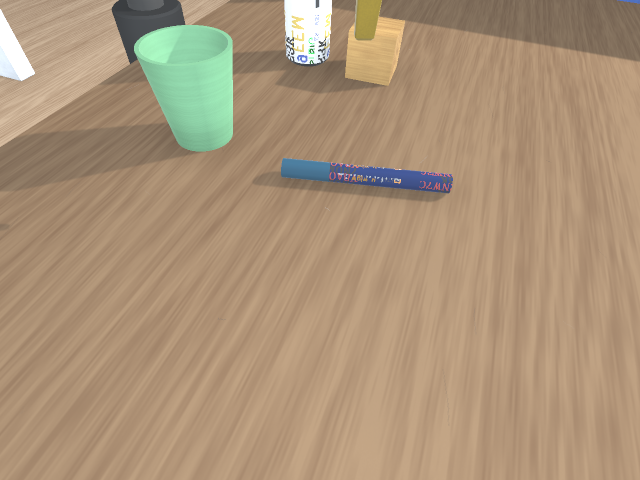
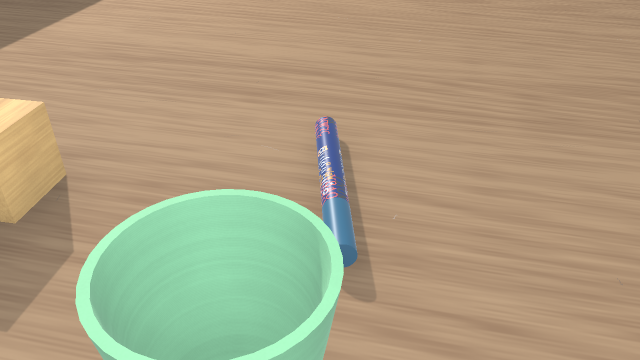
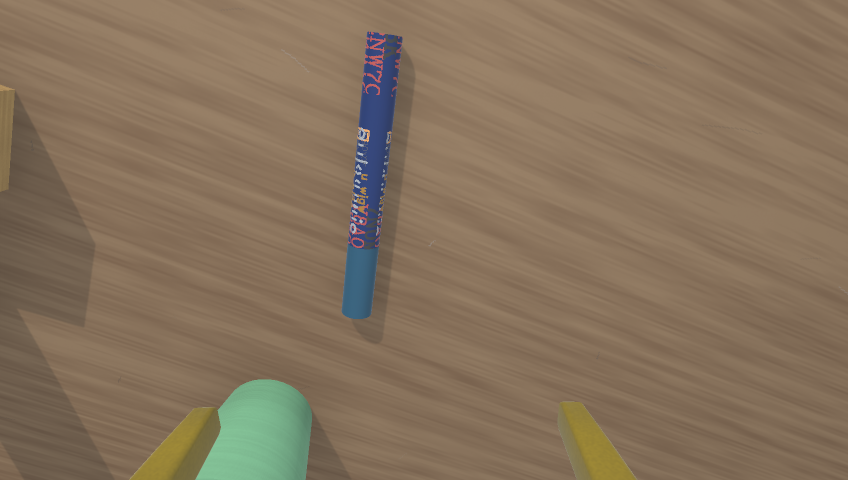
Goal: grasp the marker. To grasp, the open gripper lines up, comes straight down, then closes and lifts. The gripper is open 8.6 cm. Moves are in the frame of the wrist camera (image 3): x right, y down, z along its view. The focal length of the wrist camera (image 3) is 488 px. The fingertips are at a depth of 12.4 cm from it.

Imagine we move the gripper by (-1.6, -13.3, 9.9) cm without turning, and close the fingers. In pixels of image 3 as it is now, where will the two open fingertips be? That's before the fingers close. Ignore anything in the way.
(274, 48) and (462, 45)

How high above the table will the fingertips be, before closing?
0.3 cm

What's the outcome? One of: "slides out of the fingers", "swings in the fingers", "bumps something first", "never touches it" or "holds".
holds

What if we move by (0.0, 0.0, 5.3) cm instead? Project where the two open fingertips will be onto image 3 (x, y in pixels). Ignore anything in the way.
(280, 364) and (517, 361)

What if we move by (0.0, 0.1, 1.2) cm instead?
(237, 407) and (546, 402)

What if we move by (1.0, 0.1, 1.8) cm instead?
(279, 400) and (575, 395)
